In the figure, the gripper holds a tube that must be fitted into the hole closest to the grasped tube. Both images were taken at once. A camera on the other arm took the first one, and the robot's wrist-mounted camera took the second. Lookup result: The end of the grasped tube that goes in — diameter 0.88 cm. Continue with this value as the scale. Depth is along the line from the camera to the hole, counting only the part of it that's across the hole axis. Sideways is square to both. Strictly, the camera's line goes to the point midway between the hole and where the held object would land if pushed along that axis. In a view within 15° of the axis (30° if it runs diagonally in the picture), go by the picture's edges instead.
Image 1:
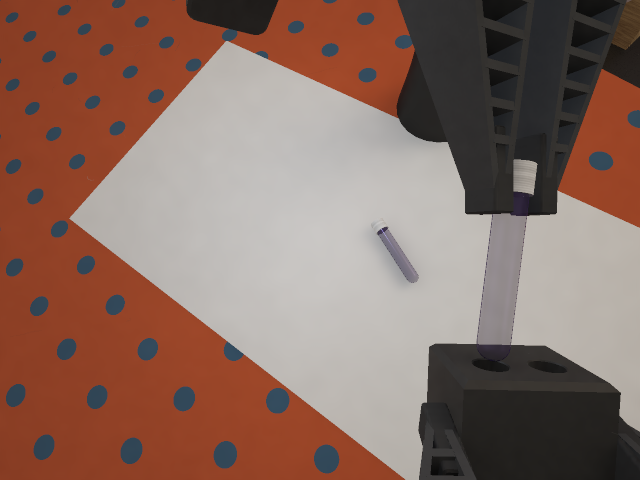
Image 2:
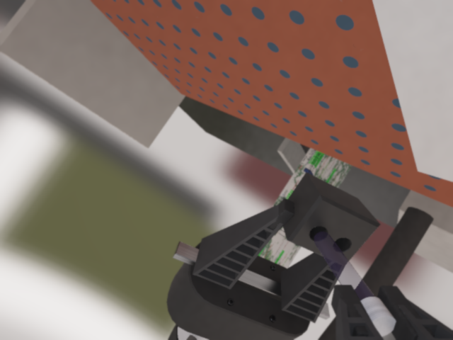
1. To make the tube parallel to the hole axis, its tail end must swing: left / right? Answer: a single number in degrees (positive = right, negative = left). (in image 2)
-6
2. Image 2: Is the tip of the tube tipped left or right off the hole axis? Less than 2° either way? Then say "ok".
Left
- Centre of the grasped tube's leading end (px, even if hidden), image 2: (319, 235)
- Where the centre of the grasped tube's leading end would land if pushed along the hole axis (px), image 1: (491, 364)
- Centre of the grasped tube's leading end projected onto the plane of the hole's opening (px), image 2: (318, 233)
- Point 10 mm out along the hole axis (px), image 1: (492, 329)
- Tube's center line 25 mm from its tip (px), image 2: (341, 267)
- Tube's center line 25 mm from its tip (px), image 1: (502, 271)
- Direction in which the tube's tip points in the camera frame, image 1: [-0.12, 0.99, 0.01]
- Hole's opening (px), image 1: (490, 364)
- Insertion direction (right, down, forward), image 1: [-0.02, 1.00, 0.06]
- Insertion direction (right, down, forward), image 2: [0.01, -0.39, 0.92]
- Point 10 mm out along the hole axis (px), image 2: (324, 245)
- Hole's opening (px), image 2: (318, 233)
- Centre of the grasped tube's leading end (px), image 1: (491, 360)
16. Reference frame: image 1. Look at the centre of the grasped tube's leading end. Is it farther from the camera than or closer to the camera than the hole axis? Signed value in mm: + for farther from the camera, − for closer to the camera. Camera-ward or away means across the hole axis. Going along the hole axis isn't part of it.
0.2
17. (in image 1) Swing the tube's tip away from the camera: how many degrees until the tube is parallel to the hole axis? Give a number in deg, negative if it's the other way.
5
